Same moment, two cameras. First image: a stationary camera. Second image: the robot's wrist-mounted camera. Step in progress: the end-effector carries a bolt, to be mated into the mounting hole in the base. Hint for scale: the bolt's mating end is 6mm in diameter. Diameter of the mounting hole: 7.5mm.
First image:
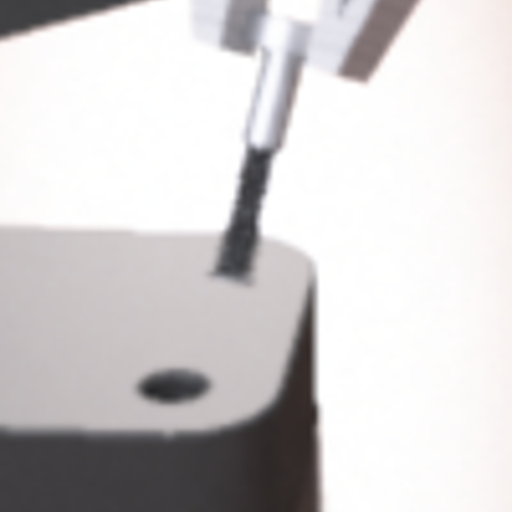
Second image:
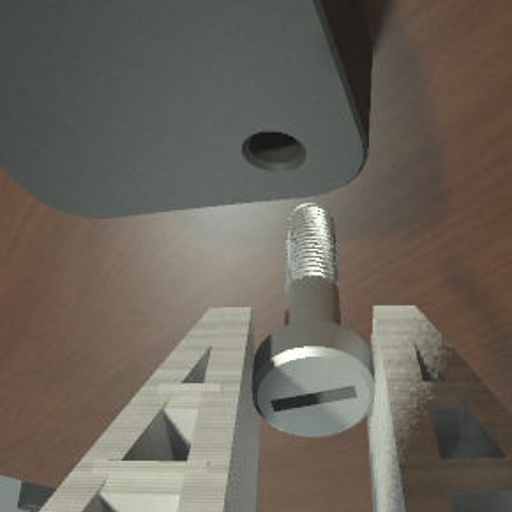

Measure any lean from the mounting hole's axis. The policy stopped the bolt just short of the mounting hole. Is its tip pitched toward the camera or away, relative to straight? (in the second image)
Its tip is pitched away from the camera.

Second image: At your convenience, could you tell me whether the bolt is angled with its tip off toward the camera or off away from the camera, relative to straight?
Away

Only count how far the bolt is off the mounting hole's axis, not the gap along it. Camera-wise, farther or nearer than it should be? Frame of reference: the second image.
Nearer

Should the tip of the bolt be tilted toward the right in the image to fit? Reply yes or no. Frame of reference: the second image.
yes

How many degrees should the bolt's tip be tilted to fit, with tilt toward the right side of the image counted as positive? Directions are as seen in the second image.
2°

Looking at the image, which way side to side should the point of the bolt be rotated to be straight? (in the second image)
Right

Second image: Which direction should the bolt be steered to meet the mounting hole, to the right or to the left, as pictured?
It should be steered to the left.

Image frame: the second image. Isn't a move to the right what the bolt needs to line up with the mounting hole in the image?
No
